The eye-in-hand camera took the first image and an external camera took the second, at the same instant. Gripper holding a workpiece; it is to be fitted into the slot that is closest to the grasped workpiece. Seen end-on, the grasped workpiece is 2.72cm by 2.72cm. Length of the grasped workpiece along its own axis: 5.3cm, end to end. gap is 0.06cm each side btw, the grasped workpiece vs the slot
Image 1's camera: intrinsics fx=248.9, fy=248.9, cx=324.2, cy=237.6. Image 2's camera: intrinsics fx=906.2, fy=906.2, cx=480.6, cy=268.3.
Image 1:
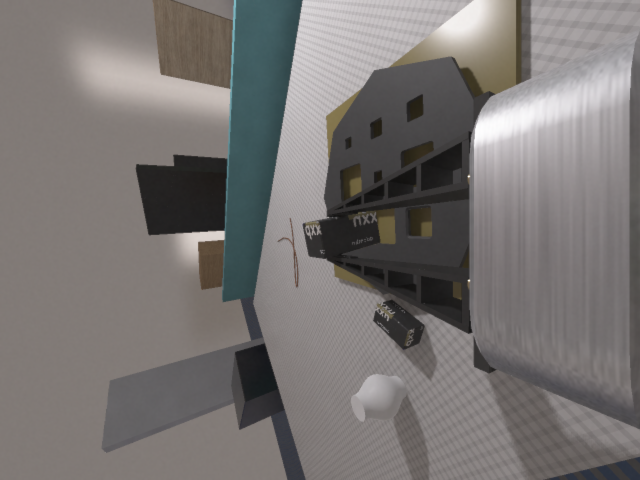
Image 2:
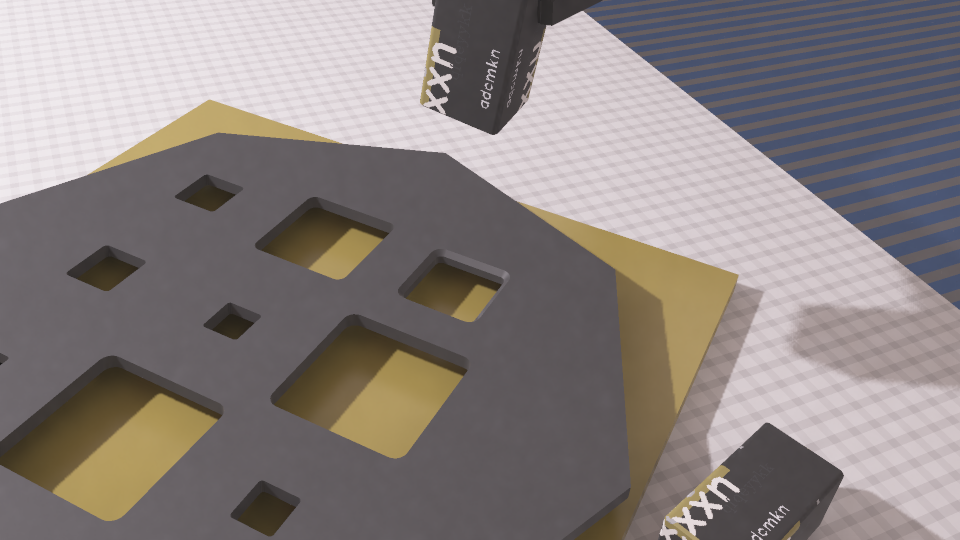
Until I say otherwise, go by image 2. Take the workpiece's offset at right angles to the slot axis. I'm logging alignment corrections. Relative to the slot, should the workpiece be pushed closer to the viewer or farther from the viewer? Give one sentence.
It should be pushed closer to the viewer.
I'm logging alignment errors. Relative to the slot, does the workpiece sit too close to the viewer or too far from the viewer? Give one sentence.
It sits too far from the viewer.
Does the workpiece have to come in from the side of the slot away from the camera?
Yes
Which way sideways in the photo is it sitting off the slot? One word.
right
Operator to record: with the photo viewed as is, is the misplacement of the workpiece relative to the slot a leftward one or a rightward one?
Rightward
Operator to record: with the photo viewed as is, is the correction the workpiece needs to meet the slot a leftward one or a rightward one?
Leftward
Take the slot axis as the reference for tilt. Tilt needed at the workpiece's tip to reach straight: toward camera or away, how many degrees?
Toward, 3°
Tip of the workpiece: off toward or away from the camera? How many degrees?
Away, 3°
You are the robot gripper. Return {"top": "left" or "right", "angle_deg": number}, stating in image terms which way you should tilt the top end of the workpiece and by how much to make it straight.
{"top": "left", "angle_deg": 7}
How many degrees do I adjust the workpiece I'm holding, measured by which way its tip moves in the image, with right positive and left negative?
7°
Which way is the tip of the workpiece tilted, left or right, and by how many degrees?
Left, 7 degrees
